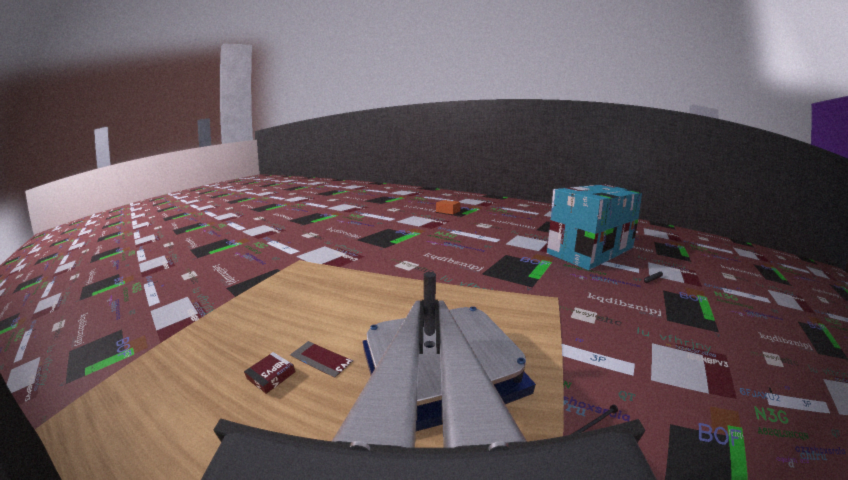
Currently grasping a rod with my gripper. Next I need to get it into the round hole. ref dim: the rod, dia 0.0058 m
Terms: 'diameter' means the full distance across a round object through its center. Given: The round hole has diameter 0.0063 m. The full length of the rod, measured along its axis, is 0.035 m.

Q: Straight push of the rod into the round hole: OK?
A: Yes. It's lined up and straight, so slide it straight in.
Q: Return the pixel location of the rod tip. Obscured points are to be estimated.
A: (429, 334)
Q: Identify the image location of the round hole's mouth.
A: (429, 344)
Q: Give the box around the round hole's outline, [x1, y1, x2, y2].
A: [423, 340, 435, 347]
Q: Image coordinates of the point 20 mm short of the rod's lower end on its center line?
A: (429, 301)
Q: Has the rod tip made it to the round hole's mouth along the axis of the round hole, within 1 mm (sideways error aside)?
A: no
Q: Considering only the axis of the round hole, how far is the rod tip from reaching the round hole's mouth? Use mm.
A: 6 mm
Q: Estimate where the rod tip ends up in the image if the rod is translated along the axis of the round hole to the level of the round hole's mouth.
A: (429, 344)
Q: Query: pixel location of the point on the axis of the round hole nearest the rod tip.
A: (429, 334)
